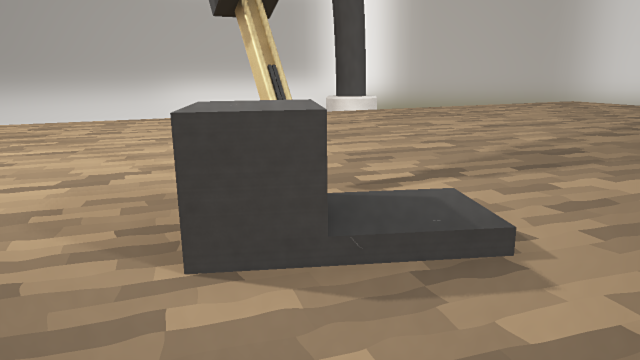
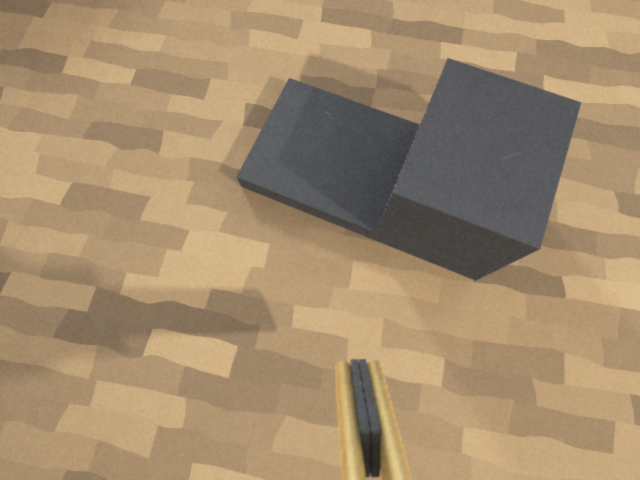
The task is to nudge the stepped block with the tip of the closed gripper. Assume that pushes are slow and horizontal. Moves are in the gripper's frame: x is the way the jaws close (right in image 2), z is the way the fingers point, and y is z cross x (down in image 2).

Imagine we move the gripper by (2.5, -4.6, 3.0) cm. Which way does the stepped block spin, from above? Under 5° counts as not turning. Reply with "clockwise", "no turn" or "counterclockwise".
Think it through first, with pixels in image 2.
The push goes from (358, 377) to (423, 203).
In image 2, it goes mostly up.
The center of mass is at (430, 174). Projected to the push's height, it's at (442, 152).
The push's line passes through the center of mass.
Pushing up, through the center of mass, slides it with almost no turn.
Answer: no turn

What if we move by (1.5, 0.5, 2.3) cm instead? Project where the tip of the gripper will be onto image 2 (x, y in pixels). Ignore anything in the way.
(392, 349)

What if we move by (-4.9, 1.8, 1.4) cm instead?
(212, 400)

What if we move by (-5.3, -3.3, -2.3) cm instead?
(123, 321)

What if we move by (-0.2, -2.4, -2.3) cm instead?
(358, 348)

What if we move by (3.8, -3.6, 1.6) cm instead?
(473, 241)

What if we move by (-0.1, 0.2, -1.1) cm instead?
(357, 408)
